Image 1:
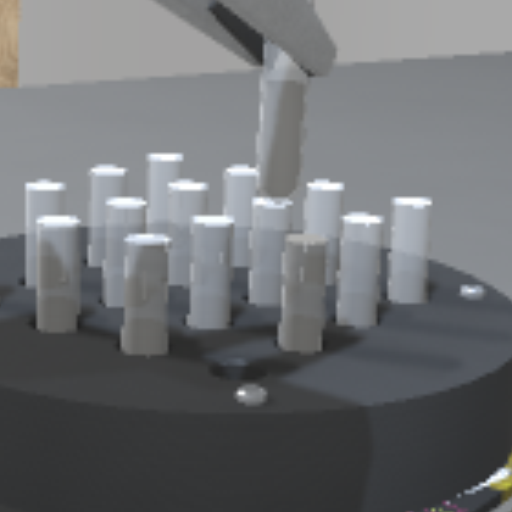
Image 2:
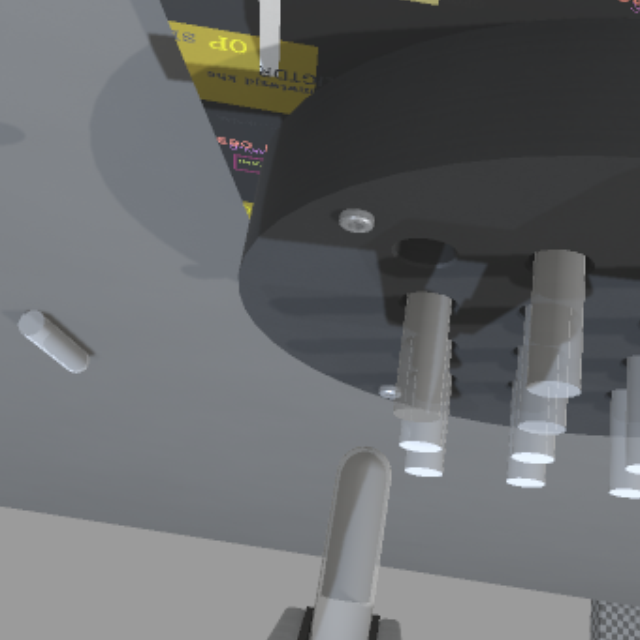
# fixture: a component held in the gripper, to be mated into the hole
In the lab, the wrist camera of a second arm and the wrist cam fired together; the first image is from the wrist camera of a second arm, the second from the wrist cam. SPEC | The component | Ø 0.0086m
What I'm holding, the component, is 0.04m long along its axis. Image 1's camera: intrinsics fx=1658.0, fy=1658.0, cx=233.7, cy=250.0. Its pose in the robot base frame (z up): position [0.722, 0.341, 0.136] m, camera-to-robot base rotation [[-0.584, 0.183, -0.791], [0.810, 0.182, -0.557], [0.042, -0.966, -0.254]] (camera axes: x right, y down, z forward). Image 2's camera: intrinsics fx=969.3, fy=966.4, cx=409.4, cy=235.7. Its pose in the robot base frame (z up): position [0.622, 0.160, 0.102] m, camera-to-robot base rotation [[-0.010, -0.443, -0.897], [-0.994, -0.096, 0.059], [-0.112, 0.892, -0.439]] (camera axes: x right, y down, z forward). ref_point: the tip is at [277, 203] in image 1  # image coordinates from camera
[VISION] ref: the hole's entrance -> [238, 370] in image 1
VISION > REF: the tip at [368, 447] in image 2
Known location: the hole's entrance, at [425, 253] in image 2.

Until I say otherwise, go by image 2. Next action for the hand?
Move the component 5.5 mm right and 2.6 mm closer to the camera. Then guide it straight in.
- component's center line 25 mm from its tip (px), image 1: [286, 71]
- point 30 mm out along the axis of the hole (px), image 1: [245, 220]
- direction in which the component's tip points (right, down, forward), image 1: [-0.06, 0.96, 0.27]
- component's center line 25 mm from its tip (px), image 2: [342, 613]
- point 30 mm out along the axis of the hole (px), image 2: [405, 423]
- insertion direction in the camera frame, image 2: [0.11, -0.89, 0.44]
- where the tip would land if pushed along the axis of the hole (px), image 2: [393, 256]
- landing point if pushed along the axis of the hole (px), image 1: [268, 374]
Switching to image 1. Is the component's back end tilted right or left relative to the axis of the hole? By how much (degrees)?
right, 1°
